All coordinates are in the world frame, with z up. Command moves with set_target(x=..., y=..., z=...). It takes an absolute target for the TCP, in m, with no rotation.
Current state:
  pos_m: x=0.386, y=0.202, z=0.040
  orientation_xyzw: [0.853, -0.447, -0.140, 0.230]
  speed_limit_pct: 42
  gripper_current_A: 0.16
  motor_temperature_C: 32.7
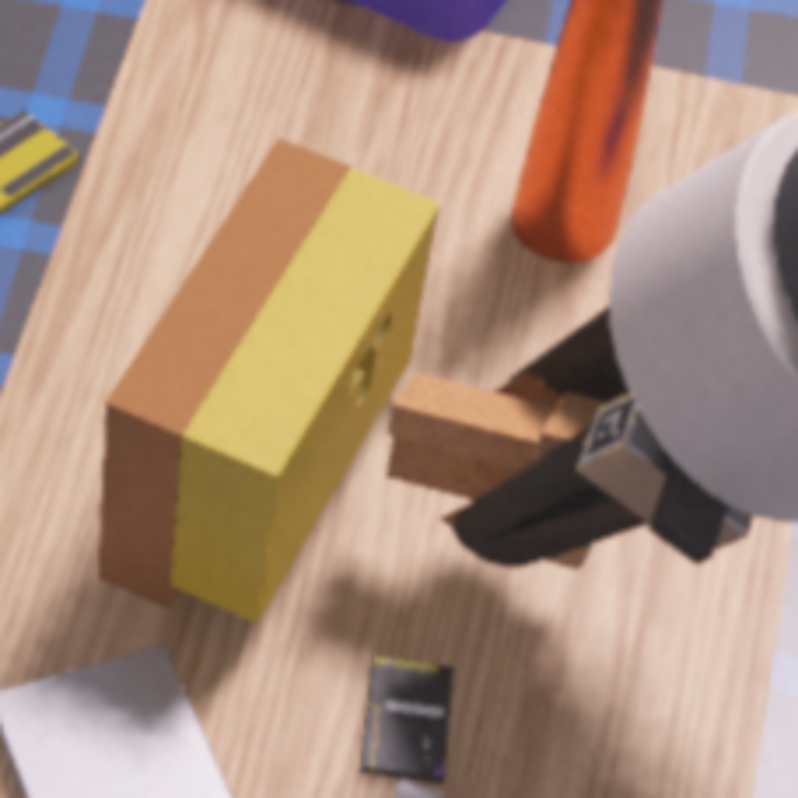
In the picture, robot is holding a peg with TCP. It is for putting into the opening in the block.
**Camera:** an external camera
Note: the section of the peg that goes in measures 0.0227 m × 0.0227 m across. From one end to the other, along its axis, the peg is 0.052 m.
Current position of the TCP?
x=0.386, y=0.202, z=0.040
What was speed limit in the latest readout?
42%
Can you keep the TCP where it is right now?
set_target(x=0.386, y=0.202, z=0.040)
